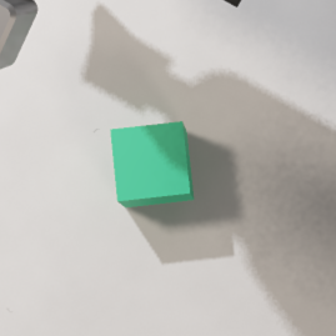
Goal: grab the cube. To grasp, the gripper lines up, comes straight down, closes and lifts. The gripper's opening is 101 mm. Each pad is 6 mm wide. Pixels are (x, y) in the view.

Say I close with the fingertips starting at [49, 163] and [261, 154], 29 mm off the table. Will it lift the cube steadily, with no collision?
Yes
